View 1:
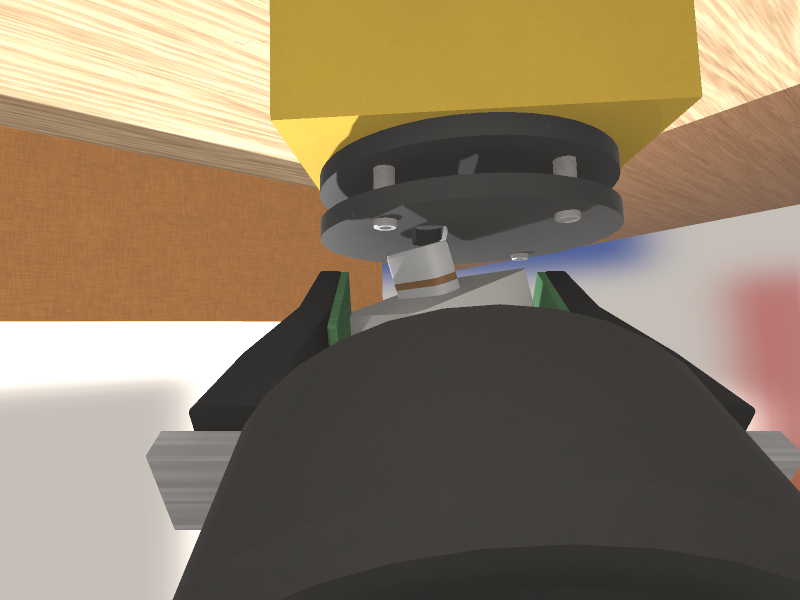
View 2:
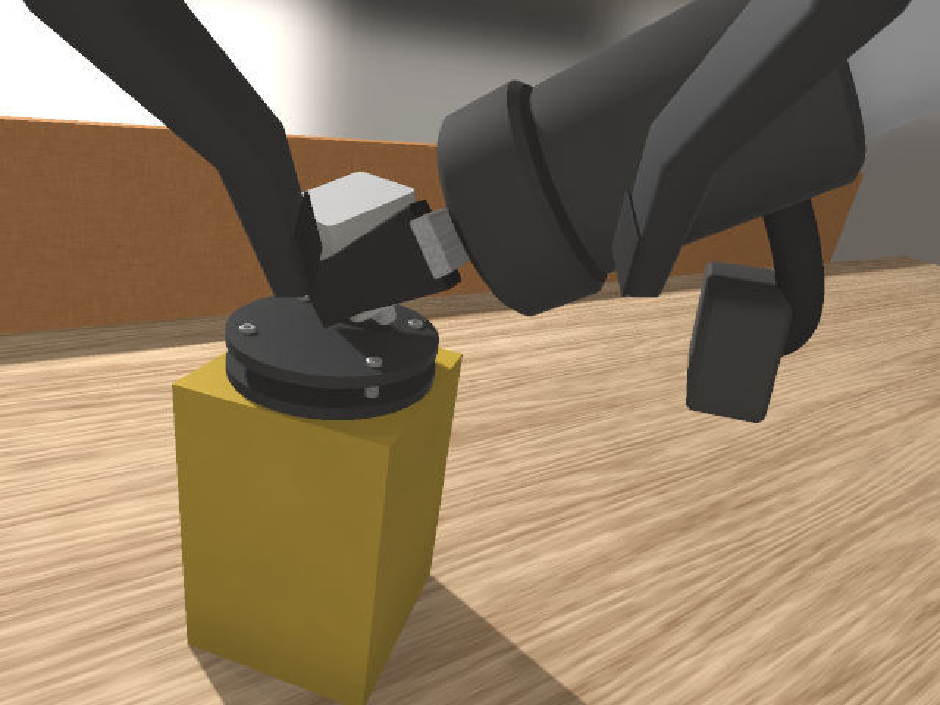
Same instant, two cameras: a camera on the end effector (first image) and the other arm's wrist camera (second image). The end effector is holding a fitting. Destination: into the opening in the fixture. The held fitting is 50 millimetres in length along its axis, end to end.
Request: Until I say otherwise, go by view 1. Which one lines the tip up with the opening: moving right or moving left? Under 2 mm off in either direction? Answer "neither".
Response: right

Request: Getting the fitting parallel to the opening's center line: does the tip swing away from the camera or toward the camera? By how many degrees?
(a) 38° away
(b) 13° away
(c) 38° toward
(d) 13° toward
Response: b

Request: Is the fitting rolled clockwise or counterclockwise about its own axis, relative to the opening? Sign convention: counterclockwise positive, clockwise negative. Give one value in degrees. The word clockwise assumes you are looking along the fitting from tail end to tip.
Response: -34

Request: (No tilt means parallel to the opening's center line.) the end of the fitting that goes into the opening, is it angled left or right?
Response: left

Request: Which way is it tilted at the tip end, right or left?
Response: left

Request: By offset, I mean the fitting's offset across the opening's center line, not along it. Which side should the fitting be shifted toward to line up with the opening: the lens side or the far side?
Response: the far side

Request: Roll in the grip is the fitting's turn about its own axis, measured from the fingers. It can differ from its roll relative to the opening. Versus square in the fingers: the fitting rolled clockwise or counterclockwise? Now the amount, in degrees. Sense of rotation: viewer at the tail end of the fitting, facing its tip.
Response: 33° clockwise

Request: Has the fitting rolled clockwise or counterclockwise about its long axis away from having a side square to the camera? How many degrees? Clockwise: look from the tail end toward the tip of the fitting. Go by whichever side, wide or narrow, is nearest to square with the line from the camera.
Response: 35° clockwise
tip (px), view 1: (414, 248)
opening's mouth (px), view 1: (429, 236)
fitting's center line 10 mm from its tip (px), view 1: (425, 285)
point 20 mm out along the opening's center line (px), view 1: (431, 311)
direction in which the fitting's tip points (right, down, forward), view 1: [-0.29, -0.95, -0.12]
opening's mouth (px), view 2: (364, 323)
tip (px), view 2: (376, 313)
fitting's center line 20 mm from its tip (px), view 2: (365, 269)
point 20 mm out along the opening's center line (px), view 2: (367, 276)
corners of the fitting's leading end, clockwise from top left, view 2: (356, 309), (370, 302), (398, 318), (383, 326)
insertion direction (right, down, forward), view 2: [-0.14, 0.90, 0.41]
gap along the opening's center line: 4 mm
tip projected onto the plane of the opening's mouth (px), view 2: (376, 322)
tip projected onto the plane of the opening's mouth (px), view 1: (414, 234)

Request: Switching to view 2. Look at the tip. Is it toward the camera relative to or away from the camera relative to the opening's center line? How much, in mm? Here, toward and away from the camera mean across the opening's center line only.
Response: 2 mm away

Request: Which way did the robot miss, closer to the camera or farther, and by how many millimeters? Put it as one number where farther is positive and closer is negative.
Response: +2 mm
